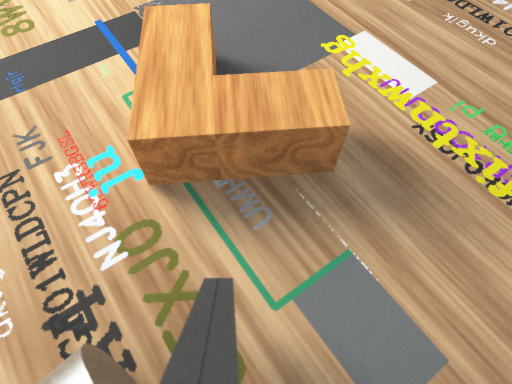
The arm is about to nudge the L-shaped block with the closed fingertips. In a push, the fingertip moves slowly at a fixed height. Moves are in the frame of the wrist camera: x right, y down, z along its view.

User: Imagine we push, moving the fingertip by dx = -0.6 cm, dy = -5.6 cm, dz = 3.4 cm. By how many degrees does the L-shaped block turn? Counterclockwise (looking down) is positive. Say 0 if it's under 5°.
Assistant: 0

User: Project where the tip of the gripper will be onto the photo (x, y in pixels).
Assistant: (214, 123)

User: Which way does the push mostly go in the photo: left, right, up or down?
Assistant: up

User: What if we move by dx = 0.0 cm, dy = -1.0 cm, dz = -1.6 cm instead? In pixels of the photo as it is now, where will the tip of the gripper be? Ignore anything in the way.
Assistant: (212, 265)

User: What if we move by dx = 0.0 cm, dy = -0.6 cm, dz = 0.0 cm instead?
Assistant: (219, 267)

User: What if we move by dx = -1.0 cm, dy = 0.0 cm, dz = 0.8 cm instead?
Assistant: (192, 280)
